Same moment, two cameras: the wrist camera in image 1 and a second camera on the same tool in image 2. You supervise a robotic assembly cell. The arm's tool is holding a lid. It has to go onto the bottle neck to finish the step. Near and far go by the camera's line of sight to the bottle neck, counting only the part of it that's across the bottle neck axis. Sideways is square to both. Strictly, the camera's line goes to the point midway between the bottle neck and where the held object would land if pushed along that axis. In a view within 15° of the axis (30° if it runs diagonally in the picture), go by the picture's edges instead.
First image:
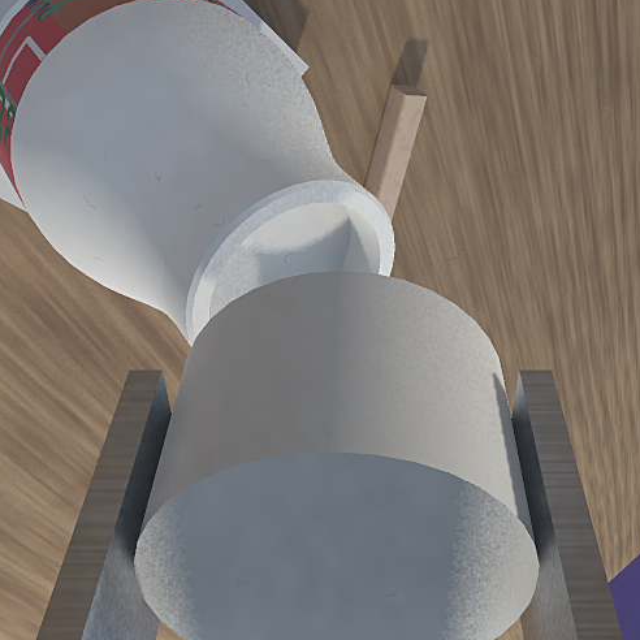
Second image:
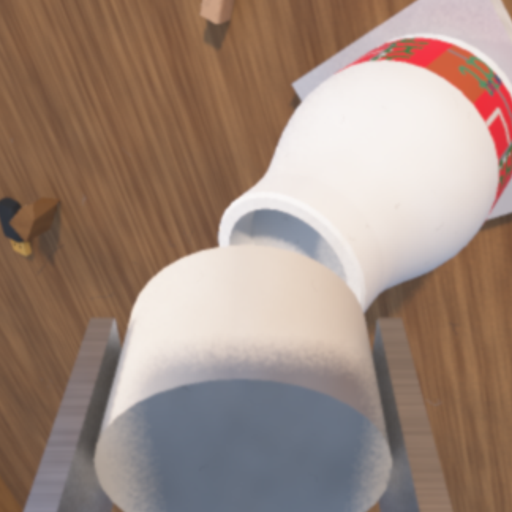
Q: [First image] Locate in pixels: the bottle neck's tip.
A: (299, 289)

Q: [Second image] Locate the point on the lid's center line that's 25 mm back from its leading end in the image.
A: (243, 471)

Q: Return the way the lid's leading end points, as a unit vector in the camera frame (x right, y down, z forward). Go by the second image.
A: [0.00, -0.59, 0.81]

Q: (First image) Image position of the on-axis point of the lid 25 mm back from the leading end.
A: (337, 577)

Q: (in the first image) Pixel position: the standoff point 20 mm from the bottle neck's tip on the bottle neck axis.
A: (376, 372)

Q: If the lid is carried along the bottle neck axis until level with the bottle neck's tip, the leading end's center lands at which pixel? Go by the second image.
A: (306, 274)

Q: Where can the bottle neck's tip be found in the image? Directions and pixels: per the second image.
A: (285, 271)

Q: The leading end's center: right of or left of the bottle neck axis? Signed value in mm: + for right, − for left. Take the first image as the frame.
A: -5.0

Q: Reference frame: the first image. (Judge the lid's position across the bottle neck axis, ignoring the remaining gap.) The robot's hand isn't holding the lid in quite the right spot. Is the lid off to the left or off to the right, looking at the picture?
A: It's off to the left.

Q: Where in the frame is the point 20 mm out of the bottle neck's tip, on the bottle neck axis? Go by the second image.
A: (226, 331)

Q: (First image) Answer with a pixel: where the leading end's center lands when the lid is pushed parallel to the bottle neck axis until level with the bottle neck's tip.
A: (270, 308)

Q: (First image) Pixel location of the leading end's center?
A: (343, 395)

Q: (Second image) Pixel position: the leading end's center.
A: (248, 336)

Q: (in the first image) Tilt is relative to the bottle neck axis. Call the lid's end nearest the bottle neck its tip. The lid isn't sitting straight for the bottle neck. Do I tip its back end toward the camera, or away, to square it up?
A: Away

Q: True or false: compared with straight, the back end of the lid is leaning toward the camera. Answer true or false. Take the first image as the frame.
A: true

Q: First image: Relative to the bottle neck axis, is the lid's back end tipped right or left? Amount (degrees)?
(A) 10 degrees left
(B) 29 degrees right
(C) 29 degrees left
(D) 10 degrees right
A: C

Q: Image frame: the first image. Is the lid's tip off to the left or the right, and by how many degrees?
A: The right, 29°

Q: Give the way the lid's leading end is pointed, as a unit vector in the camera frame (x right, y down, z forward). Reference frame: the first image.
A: [0.00, -0.59, 0.81]
